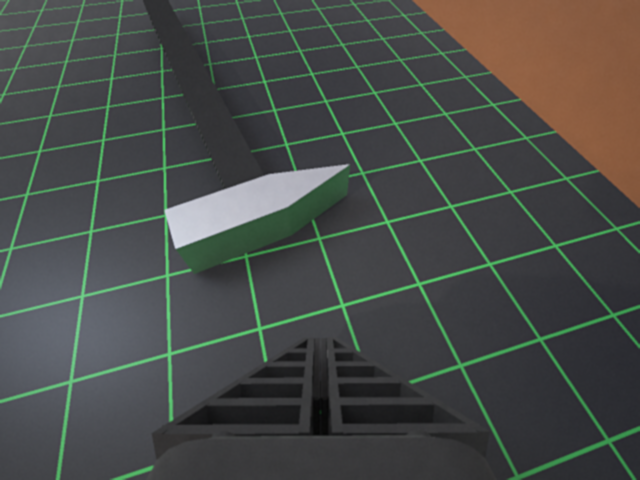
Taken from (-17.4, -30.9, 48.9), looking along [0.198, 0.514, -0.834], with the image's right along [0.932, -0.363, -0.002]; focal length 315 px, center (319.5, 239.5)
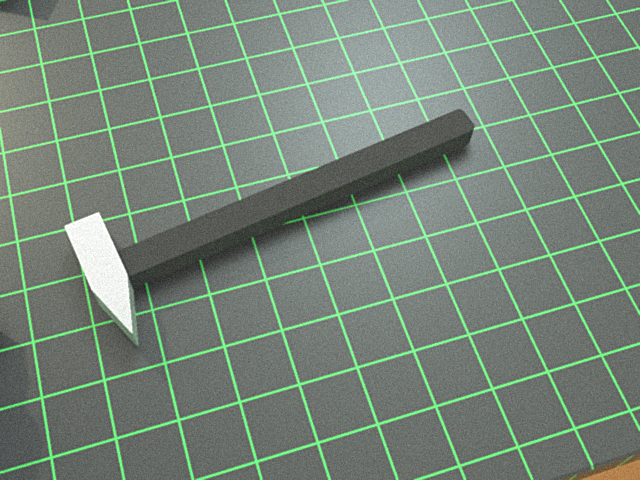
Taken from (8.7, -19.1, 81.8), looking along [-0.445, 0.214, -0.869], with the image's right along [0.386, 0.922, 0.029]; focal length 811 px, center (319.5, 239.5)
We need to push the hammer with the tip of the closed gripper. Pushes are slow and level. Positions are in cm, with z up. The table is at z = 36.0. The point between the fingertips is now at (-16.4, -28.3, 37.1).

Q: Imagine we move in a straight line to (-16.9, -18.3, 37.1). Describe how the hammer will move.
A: It slides along with almost no turn.

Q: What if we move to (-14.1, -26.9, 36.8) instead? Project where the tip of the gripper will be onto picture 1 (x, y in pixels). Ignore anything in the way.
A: (358, 303)
